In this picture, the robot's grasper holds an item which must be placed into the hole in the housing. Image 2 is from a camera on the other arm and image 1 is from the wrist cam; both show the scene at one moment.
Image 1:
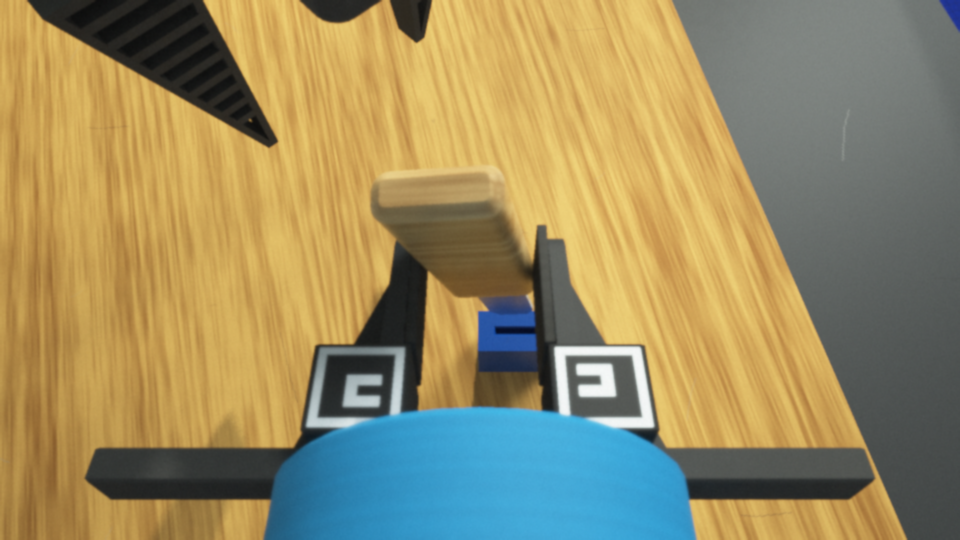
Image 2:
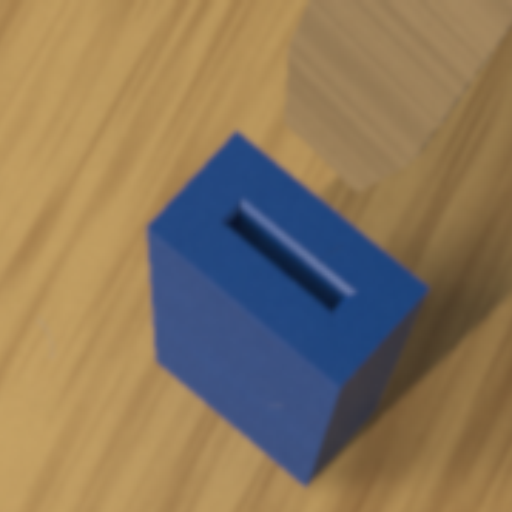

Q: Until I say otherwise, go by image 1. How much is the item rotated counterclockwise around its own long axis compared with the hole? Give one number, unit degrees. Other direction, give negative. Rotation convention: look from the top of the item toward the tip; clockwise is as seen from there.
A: 0
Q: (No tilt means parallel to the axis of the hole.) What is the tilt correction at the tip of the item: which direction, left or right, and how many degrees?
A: Left, 8°
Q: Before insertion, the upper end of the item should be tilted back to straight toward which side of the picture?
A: Right
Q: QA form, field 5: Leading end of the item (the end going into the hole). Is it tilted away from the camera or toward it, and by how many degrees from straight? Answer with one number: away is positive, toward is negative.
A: 8°
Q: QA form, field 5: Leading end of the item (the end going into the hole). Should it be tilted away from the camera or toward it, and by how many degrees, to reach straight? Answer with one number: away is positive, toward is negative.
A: -8°
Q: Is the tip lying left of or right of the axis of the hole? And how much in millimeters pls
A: 2 mm left
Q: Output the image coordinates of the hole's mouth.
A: (516, 330)
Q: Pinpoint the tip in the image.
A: (514, 313)
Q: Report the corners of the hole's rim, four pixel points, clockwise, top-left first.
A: (495, 327), (537, 327), (537, 334), (495, 334)
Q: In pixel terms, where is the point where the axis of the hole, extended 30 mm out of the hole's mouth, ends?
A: (521, 304)
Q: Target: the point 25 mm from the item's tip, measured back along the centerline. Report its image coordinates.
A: (504, 298)
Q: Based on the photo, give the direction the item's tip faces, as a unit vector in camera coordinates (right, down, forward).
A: [0.16, 0.23, 0.96]
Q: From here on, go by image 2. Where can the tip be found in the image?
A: (322, 155)
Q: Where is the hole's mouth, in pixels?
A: (287, 256)
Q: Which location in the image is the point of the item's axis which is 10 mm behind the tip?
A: (362, 86)
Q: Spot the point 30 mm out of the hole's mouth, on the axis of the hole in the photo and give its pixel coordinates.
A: (320, 70)
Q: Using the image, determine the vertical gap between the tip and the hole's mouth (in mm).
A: 20
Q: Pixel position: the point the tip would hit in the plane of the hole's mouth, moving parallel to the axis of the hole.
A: (300, 268)
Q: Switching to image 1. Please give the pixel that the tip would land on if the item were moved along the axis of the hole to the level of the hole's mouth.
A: (511, 330)
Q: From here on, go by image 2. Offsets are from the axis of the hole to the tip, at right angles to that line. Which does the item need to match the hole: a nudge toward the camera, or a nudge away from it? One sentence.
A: It needs a nudge away from the camera.
